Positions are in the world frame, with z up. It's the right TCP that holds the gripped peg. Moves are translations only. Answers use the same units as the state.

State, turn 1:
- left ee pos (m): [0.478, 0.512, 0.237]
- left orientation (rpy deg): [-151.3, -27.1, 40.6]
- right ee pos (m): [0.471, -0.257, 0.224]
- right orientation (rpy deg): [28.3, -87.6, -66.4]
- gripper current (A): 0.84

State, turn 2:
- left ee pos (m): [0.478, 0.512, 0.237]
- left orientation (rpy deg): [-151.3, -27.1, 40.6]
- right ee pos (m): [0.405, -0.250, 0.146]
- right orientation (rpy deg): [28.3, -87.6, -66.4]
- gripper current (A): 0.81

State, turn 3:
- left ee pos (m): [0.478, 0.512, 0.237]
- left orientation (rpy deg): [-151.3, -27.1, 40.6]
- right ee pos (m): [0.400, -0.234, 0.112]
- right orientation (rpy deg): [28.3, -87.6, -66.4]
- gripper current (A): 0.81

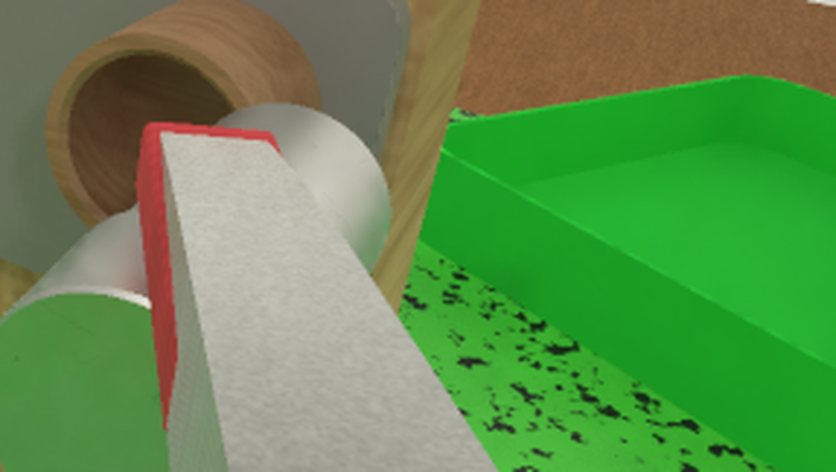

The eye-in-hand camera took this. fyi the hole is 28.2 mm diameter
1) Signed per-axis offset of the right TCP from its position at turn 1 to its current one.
[-0.071, 0.023, -0.112]
